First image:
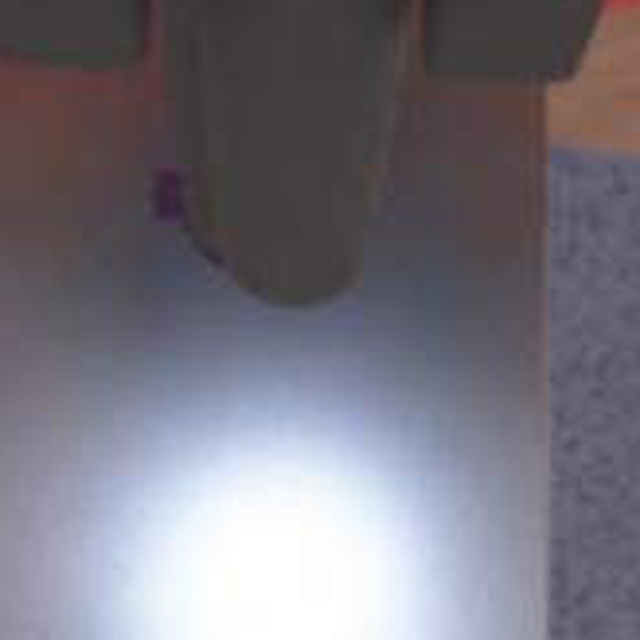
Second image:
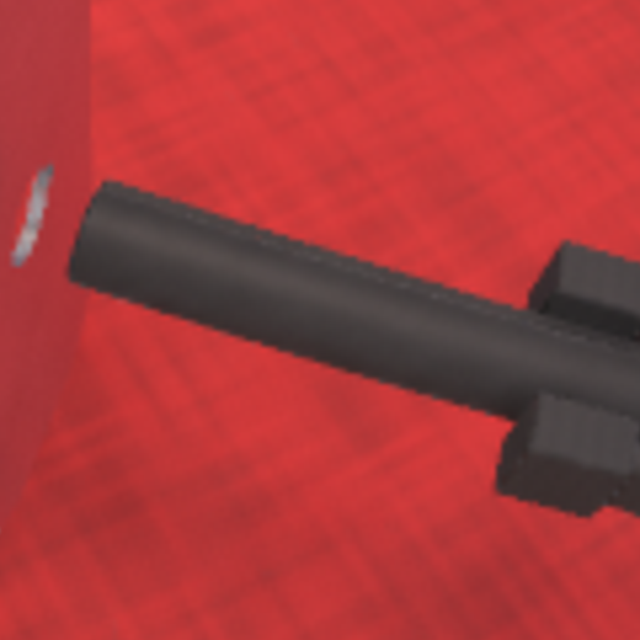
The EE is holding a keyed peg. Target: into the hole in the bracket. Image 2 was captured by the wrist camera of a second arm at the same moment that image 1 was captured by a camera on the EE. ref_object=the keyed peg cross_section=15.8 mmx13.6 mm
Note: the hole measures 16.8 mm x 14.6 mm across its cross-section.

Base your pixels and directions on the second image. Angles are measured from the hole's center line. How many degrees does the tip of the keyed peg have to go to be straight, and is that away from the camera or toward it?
5.0°, away from the camera
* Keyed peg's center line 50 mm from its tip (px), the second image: (433, 346)
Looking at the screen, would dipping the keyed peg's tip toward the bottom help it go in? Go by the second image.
Yes
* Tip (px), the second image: (81, 234)
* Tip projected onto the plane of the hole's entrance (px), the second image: (20, 217)
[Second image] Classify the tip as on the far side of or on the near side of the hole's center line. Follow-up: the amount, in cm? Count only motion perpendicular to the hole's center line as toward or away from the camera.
Near side, 0.6 cm
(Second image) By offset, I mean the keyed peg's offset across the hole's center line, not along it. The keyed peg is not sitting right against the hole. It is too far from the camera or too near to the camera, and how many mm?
Too near to the camera, by 6 mm.
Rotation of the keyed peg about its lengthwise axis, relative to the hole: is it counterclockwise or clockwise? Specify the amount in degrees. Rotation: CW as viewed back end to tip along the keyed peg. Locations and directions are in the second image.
0.0 degrees
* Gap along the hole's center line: 0.9 cm
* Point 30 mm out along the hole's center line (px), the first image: (253, 128)
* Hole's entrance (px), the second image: (30, 217)
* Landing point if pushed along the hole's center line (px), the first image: (293, 248)
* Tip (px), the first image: (293, 232)
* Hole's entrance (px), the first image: (257, 197)
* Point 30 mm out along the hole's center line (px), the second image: (236, 271)
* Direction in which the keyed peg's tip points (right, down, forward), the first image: [0.01, 0.38, 0.92]
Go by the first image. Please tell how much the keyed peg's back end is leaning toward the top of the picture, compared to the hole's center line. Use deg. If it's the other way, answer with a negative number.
6.2
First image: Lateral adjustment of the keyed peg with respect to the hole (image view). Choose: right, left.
Left
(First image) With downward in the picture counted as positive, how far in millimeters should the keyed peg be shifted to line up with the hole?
-5 mm
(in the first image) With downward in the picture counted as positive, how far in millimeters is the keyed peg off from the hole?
+5 mm
